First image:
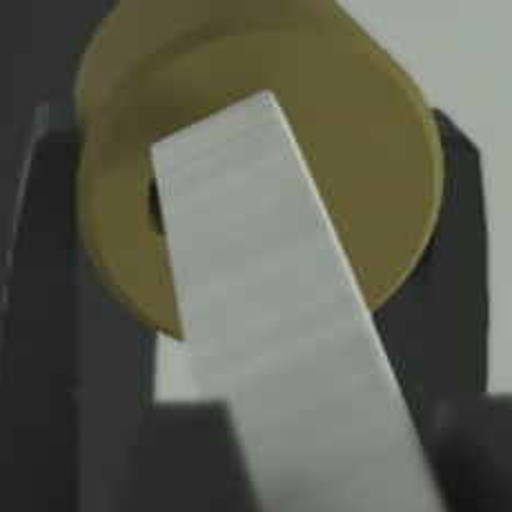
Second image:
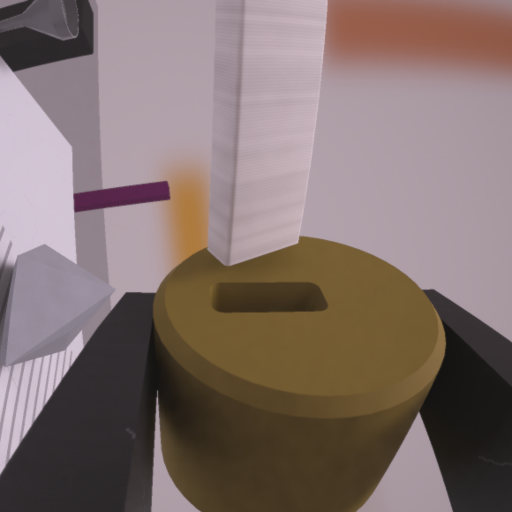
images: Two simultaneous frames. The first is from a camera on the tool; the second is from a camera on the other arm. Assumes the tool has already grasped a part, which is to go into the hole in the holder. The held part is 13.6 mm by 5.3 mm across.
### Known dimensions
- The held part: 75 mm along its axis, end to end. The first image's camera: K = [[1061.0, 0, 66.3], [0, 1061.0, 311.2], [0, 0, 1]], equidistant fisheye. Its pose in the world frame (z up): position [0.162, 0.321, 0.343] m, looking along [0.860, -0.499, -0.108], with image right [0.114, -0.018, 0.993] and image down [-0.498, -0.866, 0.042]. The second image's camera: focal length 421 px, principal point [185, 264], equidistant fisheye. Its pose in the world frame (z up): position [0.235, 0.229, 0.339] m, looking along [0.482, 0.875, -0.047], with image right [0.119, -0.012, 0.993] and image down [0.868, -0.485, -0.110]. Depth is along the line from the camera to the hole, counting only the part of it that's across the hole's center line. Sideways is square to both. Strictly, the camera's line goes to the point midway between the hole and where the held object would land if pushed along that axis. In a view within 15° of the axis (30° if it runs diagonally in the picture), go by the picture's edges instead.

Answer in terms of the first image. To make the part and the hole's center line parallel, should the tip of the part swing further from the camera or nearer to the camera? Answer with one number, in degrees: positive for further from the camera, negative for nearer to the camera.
5
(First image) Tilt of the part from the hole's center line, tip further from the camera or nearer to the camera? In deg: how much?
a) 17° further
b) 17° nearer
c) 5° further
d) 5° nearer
d
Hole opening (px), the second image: [268, 296]
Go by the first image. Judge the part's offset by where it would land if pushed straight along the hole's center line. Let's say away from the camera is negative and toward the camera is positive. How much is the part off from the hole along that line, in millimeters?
+8.6 mm
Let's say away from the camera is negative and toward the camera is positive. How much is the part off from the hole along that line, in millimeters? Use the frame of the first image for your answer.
+8.6 mm
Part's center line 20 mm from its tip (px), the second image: [267, 111]
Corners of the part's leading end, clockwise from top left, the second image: [205, 248], [278, 226], [300, 242], [226, 267]
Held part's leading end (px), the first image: [220, 138]
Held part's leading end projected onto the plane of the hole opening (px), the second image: [252, 264]
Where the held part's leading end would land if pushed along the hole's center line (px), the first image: [215, 127]
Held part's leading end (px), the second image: [254, 245]
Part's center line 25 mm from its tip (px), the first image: [261, 274]
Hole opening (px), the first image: [219, 205]
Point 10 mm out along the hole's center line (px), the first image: [233, 246]
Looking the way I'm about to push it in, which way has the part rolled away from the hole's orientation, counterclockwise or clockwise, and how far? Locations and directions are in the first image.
Counterclockwise, 29°.
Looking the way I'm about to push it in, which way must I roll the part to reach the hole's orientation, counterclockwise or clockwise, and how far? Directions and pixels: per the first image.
Clockwise, 29°.
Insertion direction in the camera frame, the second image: [0.00, 0.87, 0.48]
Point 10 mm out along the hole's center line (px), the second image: [276, 227]
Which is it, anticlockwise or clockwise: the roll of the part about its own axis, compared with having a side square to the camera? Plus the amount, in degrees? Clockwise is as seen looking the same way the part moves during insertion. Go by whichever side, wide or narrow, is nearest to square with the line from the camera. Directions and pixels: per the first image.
10° anticlockwise
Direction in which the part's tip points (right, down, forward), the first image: [-0.01, -0.58, 0.81]
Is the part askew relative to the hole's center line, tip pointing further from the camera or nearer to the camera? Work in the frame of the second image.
Further
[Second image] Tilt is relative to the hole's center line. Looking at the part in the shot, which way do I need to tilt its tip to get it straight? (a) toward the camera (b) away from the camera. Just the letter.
a
